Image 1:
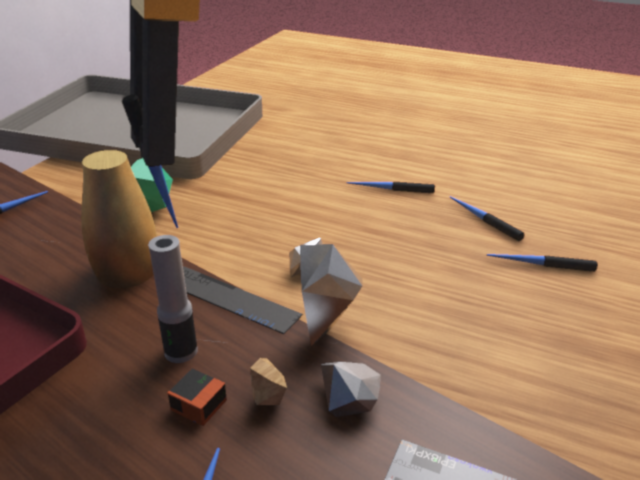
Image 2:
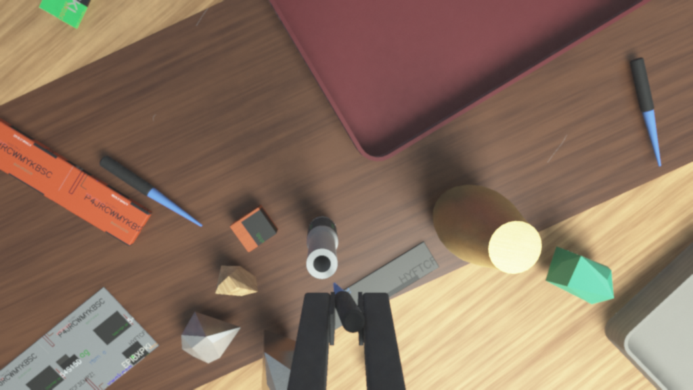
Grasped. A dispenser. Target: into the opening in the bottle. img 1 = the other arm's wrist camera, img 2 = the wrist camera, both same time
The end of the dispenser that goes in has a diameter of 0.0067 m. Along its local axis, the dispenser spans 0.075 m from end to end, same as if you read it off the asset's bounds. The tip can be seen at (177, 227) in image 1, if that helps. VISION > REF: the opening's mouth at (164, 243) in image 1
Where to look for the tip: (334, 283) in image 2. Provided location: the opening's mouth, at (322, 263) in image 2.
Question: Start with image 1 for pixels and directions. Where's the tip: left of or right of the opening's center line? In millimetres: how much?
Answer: 8.1 mm right
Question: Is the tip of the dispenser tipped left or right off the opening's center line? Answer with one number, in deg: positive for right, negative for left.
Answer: 10
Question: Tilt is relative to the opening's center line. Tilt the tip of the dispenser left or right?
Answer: Left
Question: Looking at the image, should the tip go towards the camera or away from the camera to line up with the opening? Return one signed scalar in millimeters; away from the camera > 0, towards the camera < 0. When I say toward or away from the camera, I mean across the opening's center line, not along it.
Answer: -8.1
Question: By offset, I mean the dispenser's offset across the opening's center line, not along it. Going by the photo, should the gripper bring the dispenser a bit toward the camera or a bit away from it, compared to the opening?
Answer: A bit toward the camera, 8.1 mm.
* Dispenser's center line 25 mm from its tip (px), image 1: (162, 188)
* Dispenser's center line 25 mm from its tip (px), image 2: (339, 293)
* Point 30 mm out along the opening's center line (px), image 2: (321, 284)
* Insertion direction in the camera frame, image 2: [-0.05, -0.14, 0.99]
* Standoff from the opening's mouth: 3.3 mm
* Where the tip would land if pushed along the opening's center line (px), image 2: (334, 281)
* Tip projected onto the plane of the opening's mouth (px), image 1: (178, 232)
